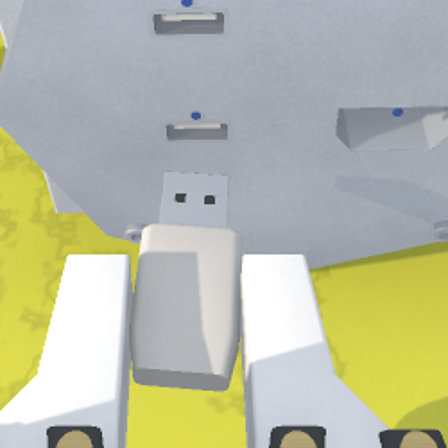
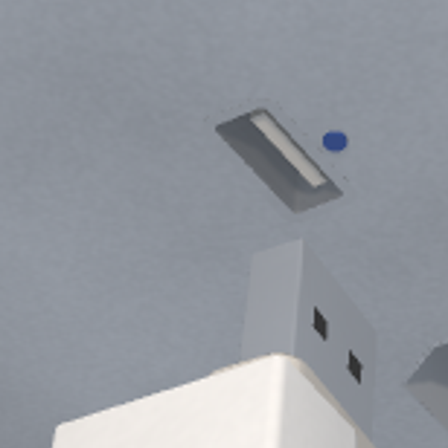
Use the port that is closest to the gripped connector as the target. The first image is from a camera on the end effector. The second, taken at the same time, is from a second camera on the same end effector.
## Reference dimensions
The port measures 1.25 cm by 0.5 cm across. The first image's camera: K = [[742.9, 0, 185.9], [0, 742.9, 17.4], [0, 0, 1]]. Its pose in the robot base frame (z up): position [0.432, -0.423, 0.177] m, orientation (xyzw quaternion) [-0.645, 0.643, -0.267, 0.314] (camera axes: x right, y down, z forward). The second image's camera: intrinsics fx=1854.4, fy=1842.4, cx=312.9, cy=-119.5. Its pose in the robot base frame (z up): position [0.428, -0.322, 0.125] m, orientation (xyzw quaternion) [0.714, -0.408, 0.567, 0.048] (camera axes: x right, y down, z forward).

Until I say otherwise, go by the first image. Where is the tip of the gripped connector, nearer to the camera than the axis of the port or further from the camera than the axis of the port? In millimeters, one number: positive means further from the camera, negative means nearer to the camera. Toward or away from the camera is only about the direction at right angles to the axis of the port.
-3.6
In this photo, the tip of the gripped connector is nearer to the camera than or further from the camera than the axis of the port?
Nearer
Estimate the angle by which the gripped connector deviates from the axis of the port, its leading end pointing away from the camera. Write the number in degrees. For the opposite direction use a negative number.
-1
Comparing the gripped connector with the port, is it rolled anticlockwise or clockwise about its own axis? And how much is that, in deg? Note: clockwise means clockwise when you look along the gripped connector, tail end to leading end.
3 degrees clockwise
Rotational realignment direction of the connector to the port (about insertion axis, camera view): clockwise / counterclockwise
counterclockwise
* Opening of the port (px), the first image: (197, 132)
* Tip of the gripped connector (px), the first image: (197, 179)
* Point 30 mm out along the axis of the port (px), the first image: (193, 266)
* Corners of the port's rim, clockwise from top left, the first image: (165, 124), (227, 123), (228, 139), (167, 140)
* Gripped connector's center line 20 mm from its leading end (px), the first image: (188, 280)
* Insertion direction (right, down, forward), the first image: [0.03, -0.66, 0.75]
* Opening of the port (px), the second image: (279, 161)
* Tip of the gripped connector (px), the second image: (315, 292)
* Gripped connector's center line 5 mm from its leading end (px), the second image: (311, 346)
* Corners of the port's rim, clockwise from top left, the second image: (211, 127), (263, 105), (345, 195), (294, 214)
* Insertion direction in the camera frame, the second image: [0.03, -0.64, 0.77]
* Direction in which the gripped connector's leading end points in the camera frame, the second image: [0.07, -0.61, 0.79]
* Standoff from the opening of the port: 14.4 mm
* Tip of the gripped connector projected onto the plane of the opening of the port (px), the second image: (319, 150)
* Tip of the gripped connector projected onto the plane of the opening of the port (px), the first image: (198, 120)
